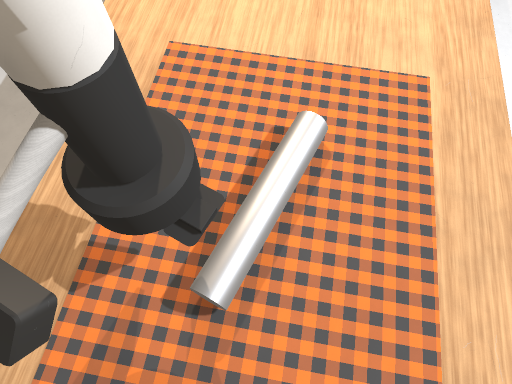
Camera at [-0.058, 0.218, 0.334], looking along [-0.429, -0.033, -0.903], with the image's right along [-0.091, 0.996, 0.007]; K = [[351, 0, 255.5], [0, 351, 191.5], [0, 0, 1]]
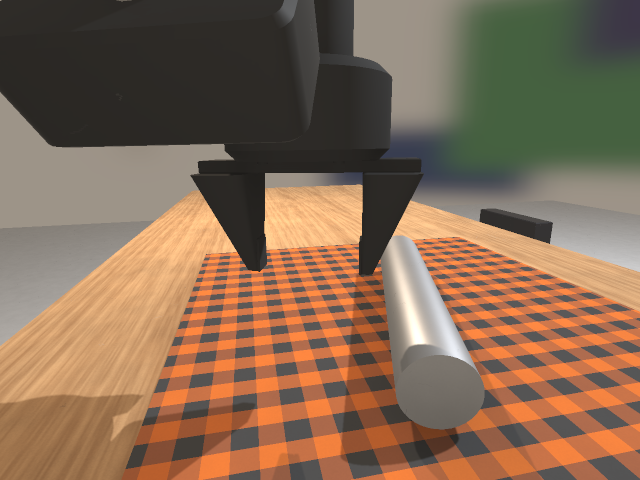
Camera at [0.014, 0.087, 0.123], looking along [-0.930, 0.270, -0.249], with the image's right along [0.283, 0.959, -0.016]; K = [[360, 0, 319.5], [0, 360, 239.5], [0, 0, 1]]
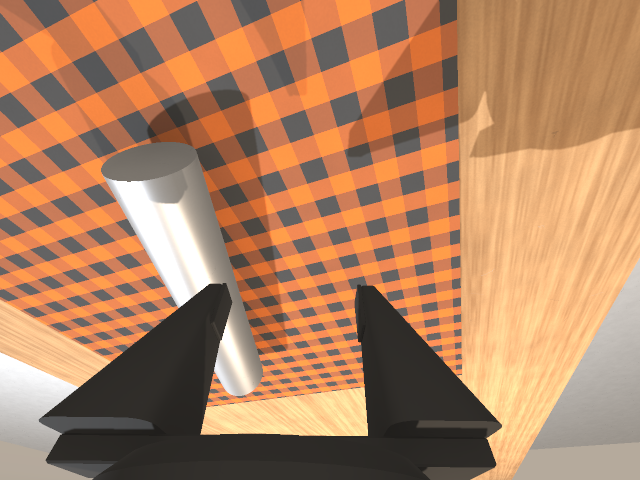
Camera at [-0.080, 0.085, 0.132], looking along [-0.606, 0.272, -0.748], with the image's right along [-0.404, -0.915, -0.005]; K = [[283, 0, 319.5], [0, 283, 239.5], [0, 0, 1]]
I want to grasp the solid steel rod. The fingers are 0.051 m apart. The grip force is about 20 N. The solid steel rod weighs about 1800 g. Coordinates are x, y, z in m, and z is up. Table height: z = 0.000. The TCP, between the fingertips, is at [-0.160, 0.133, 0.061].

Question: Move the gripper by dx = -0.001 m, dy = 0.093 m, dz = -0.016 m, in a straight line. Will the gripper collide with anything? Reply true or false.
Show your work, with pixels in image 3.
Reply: Path of the gripper's tip: [292, 293] to [142, 314]
Height above the table: 0.061 m to 0.045 m
Nothing is in the way.
Answer: false
